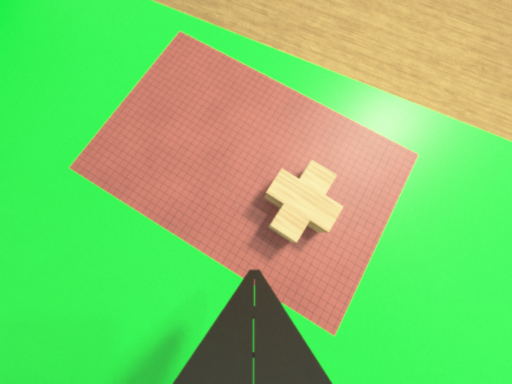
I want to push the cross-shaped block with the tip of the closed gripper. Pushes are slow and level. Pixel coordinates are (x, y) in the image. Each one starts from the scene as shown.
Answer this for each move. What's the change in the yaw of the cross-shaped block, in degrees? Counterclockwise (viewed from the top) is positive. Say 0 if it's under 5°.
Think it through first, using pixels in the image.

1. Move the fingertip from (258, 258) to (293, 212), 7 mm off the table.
Center of mass: (301, 202)
Looking along the push, its line passes 1 mm right of the center of mass.
That leaves almost no lever to turn it.
Answer: 0

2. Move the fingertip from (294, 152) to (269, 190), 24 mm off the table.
Center of mass: (301, 202)
Looking along the push, its line passes 34 mm right of the center of mass.
Pushing on the right turns it counterclockwise.
Answer: 42

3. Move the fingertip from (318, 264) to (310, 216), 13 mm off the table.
Center of mass: (301, 202)
Looking along the push, its line passes 8 mm right of the center of mass.
Pushing on the right turns it counterclockwise.
Answer: 11

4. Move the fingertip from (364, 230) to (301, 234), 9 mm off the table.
Center of mass: (301, 202)
Looking along the push, its line passes 33 mm left of the center of mass.
Pushing on the left turns it clockwise.
Answer: -30

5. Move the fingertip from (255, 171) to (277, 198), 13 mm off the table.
Center of mass: (301, 202)
Looking along the push, its line passes 16 mm right of the center of mass.
Pushing on the right turns it counterclockwise.
Answer: 30
